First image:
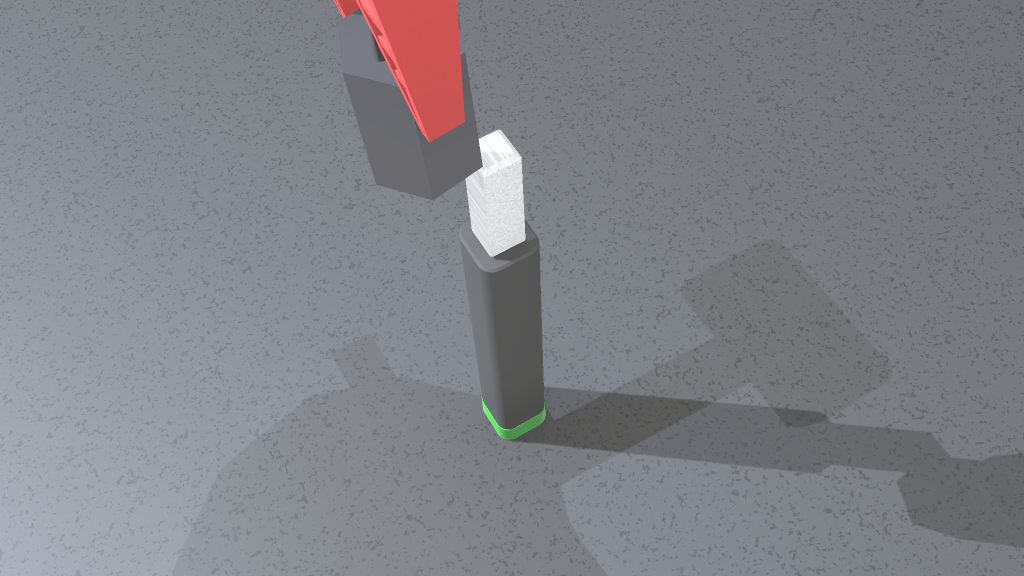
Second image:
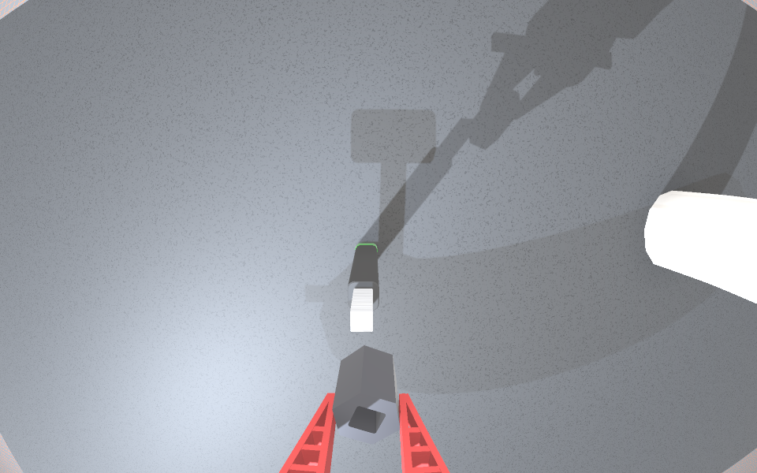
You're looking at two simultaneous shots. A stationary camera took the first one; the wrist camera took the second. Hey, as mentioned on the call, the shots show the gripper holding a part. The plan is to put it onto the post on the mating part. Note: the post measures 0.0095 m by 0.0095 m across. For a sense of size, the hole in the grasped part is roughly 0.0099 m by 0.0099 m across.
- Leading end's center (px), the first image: x=426, y=152
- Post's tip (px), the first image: x=491, y=149
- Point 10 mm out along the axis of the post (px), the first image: x=488, y=117
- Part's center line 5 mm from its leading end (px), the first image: x=422, y=135
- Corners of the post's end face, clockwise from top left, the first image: x=465, y=145, x=498, y=129, x=517, y=154, x=484, y=170
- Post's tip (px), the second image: x=361, y=322
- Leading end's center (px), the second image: x=368, y=369
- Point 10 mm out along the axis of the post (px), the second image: x=360, y=333
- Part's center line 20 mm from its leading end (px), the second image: x=367, y=400
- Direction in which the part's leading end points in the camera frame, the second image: [0.00, -0.20, 0.98]
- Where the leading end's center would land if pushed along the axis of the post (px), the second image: x=369, y=354
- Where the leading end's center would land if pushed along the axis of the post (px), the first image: x=432, y=191

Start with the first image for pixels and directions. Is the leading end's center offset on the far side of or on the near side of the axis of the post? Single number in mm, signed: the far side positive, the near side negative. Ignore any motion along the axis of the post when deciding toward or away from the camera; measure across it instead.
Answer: -9

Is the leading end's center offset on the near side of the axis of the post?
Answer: Yes

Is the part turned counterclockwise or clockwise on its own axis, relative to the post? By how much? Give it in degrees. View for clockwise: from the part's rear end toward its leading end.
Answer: 22° clockwise

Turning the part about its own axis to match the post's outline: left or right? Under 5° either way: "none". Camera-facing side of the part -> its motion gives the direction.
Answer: Right

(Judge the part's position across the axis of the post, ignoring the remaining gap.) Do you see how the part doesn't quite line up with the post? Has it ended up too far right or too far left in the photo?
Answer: It's ended up too far left.
